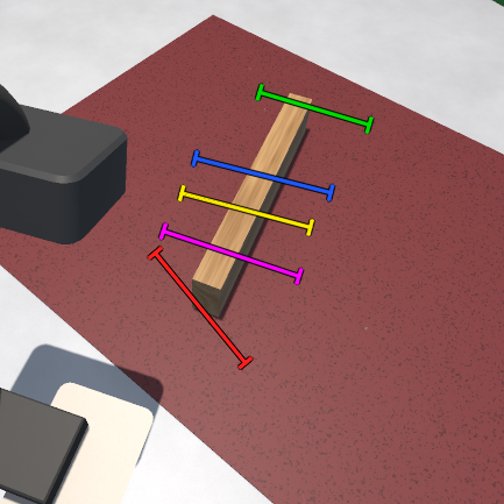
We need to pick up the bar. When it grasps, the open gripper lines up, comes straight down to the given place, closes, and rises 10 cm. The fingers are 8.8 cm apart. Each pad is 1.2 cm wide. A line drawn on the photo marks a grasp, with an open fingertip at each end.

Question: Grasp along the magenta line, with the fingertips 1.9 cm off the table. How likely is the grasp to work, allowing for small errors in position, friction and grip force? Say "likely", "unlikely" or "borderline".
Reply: likely
